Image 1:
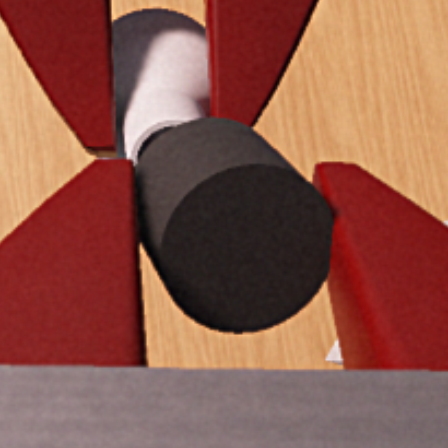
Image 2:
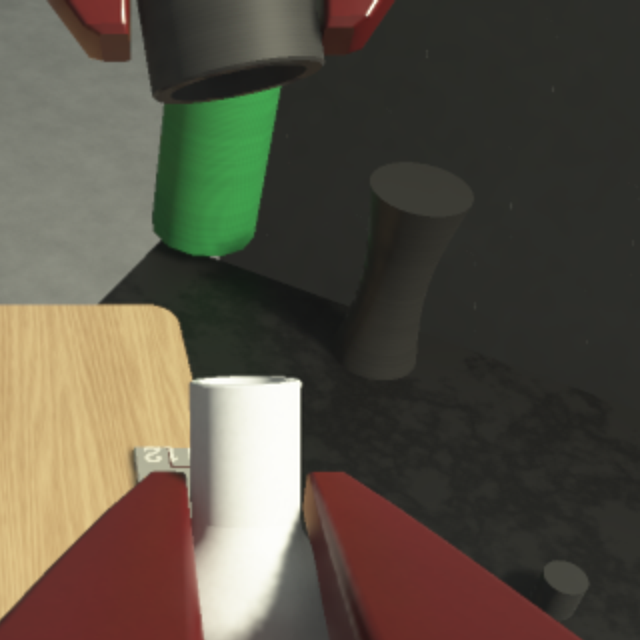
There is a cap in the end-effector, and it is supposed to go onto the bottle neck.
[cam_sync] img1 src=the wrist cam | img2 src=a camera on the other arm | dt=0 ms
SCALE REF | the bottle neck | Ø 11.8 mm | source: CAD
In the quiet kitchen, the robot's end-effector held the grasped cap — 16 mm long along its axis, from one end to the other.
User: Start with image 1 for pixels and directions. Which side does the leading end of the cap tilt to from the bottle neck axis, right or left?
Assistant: left
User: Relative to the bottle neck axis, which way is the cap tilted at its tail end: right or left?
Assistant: right
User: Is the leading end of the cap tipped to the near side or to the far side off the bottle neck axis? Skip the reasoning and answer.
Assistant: near side
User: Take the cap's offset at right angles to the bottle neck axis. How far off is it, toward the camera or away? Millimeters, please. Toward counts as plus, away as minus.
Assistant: +5.4 mm
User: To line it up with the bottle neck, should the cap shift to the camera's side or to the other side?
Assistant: the other side
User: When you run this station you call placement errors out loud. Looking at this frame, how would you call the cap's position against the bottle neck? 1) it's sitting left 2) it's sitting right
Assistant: 2
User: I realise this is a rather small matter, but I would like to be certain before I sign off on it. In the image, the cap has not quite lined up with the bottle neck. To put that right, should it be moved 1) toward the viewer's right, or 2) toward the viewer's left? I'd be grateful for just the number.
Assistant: 2
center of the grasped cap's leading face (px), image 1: (205, 194)
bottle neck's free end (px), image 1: (173, 161)
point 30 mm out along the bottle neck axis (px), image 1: (195, 249)
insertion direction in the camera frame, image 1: [-0.02, -0.29, 0.96]
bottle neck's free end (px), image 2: (244, 380)
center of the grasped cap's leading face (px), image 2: (238, 83)
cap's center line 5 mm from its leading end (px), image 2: (230, 30)
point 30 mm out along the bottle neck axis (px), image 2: (243, 86)
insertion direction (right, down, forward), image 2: [0.02, 0.99, 0.16]
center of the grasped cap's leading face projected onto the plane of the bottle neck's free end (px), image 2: (239, 385)
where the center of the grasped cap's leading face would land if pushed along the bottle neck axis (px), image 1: (182, 117)
